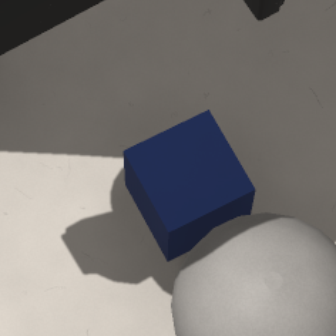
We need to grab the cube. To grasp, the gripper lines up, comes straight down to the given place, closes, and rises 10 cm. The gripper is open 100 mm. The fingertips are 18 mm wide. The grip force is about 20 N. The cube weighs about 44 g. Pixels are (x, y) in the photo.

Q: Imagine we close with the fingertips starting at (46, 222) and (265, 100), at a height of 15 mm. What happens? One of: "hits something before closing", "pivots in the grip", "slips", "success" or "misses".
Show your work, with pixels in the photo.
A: Way in: clear.
The fingers overlap it by 22 mm from their tips.
Width at the pads: 36 mm
Once gripped, the pads press on it head-on.
Weight: about 44 g
Center of mass: (187, 187), 16 mm horizontally from the middle of where it's gripped
The pads can hold that.
Answer: success
